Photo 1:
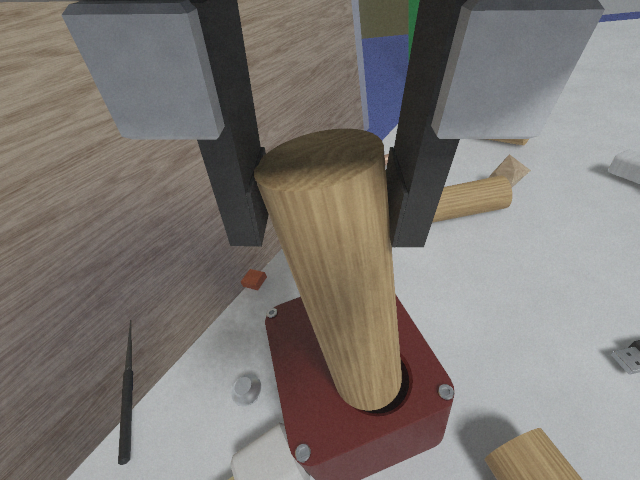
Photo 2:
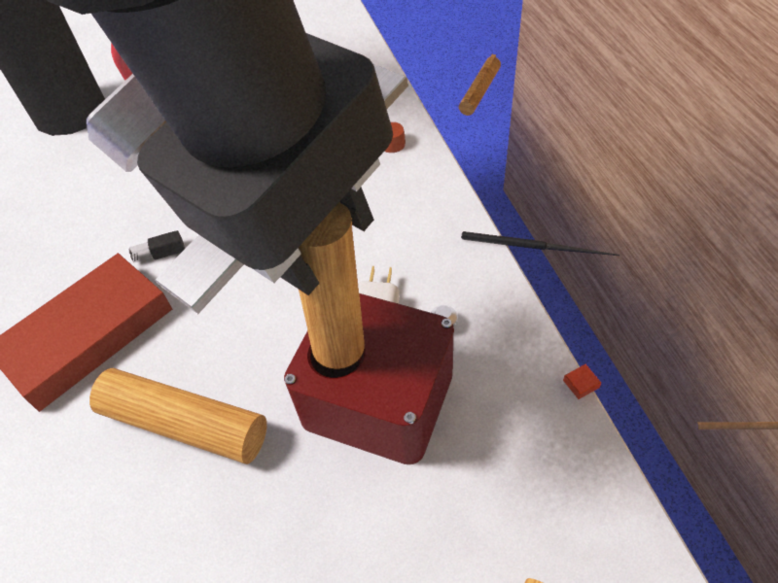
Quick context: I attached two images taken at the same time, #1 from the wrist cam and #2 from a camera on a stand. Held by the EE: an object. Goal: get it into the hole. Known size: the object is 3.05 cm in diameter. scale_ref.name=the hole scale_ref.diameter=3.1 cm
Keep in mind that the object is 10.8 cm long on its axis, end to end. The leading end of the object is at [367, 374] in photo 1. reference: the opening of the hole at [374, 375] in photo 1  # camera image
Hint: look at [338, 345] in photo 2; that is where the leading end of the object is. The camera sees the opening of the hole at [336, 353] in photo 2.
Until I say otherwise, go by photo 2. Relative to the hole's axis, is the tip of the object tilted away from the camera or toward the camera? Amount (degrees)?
away, 1°

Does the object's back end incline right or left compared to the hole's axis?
right

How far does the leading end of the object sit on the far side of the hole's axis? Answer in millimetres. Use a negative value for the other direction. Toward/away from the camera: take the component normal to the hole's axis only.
2

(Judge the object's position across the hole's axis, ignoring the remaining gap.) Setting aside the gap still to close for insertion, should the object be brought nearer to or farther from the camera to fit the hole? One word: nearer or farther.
nearer

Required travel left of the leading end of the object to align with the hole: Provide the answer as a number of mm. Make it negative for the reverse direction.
2

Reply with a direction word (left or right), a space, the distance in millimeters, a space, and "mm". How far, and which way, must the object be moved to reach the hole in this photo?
left 2 mm
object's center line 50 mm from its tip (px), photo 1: [351, 307]
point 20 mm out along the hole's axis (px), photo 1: [371, 355]
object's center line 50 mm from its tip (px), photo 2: [329, 295]
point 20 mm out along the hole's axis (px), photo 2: [331, 334]
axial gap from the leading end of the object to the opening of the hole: 4 mm
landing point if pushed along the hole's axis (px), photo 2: [338, 349]
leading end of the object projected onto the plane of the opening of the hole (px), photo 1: [367, 377]

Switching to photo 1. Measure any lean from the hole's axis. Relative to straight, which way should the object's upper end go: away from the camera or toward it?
Its upper end should go toward the camera.

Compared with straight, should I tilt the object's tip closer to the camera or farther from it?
Farther from the camera.
